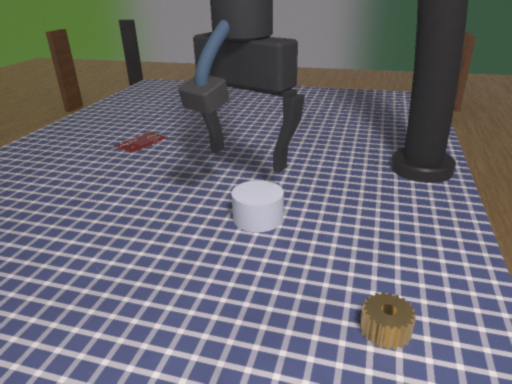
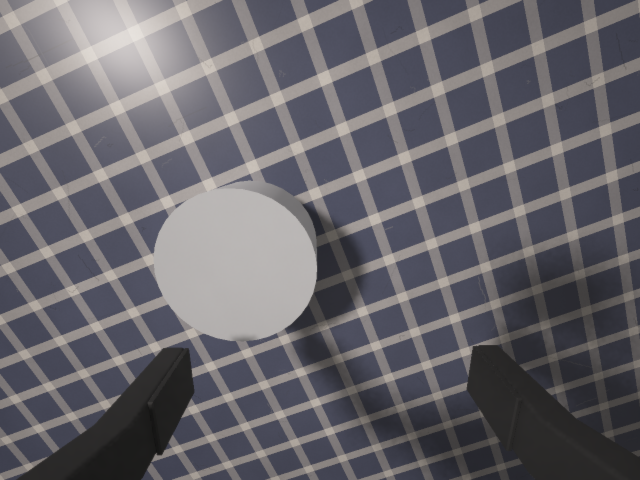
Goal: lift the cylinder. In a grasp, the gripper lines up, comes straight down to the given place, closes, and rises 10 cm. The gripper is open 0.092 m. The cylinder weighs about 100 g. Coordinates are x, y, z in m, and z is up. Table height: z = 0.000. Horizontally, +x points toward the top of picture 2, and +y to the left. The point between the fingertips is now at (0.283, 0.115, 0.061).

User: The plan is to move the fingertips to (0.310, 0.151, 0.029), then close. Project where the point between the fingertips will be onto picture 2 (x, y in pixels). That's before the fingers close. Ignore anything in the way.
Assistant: (241, 262)

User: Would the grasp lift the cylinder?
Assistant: Yes.

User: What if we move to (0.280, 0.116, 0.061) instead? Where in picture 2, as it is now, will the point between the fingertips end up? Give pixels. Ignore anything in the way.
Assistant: (328, 376)

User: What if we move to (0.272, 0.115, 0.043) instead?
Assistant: (329, 362)
